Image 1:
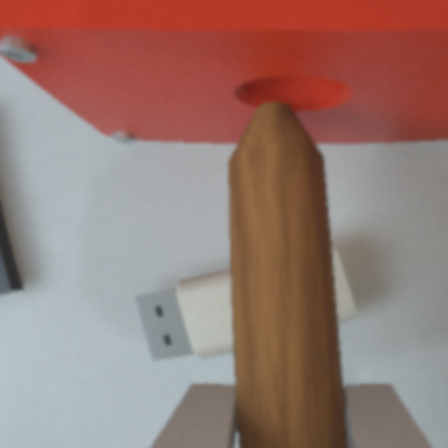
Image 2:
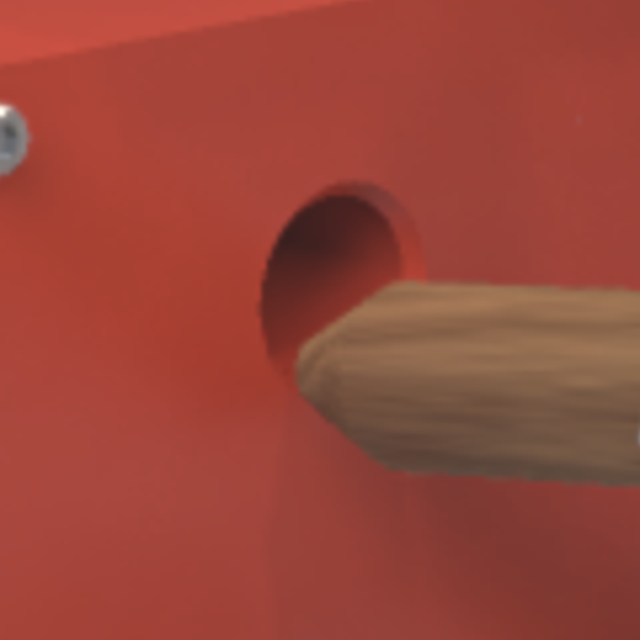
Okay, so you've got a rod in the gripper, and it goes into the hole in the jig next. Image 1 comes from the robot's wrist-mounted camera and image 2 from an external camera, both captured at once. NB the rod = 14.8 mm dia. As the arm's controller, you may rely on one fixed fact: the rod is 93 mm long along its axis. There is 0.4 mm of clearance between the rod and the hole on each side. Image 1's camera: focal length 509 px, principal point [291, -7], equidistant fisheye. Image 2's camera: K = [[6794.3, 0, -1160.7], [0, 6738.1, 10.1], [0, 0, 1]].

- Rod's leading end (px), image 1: [273, 109]
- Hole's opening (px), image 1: [293, 95]
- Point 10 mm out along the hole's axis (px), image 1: [293, 160]
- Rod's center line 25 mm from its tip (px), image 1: [281, 264]
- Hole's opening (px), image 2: [343, 293]
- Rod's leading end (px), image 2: [319, 371]
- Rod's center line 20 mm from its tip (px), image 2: [519, 382]
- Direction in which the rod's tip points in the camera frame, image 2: [-0.58, 0.00, 0.82]
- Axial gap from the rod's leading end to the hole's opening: 0.5 mm
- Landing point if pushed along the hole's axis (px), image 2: [315, 370]
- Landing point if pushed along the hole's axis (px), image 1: [273, 106]
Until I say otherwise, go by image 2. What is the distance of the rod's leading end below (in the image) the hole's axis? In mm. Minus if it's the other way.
6.4
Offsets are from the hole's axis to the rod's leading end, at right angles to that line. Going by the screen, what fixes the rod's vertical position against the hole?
Bring it higher
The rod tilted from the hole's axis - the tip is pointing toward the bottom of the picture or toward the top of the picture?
Down
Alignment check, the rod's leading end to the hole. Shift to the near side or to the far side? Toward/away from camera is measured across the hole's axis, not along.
Far side
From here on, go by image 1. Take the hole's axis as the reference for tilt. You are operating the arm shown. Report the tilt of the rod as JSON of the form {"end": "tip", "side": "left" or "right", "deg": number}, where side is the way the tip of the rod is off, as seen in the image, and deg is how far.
{"end": "tip", "side": "left", "deg": 3}
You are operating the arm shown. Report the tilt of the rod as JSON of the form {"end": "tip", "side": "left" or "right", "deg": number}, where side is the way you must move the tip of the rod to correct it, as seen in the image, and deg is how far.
{"end": "tip", "side": "right", "deg": 3}
